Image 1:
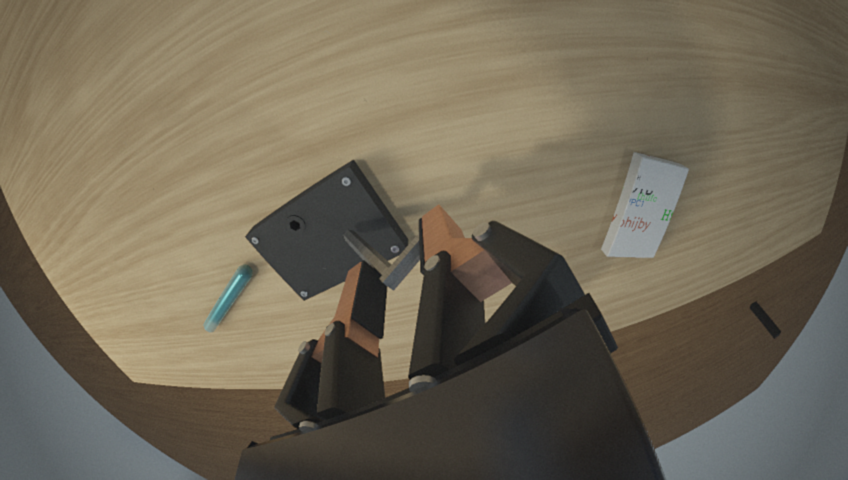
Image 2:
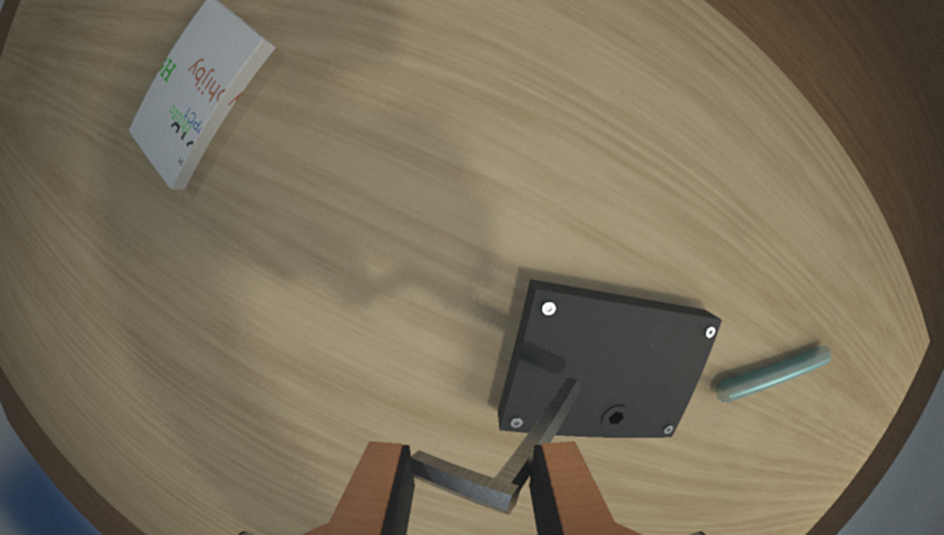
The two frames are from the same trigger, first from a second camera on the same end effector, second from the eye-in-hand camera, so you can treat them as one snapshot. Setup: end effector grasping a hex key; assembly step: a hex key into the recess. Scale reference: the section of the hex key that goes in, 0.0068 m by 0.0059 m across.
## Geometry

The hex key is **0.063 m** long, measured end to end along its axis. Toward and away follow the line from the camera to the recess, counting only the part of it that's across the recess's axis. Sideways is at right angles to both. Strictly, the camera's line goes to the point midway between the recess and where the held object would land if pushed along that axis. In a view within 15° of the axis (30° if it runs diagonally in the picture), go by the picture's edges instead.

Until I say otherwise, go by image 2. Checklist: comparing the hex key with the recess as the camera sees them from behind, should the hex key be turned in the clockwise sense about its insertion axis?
Yes

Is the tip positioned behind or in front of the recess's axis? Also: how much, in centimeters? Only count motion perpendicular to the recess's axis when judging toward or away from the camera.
In front, 3.16 cm

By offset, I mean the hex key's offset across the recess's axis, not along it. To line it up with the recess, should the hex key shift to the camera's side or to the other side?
the other side

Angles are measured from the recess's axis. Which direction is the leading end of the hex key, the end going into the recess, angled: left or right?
right

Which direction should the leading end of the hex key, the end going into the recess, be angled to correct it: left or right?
left

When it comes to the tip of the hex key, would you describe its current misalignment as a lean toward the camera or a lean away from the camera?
Away

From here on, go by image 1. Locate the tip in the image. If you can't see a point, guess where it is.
(349, 235)

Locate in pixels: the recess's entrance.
(294, 225)

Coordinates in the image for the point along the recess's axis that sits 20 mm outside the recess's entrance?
(283, 245)

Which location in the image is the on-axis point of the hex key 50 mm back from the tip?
(383, 268)

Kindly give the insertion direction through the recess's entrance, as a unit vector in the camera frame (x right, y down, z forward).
[-0.03, -0.54, 0.84]

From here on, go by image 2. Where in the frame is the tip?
(572, 385)

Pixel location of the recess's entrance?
(616, 418)

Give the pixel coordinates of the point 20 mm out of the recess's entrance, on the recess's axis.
(634, 449)

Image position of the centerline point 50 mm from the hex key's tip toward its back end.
(517, 470)

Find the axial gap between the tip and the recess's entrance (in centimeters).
0.75 cm

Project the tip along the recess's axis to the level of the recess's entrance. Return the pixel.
(567, 374)

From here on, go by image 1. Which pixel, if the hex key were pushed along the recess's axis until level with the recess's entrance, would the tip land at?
(351, 228)
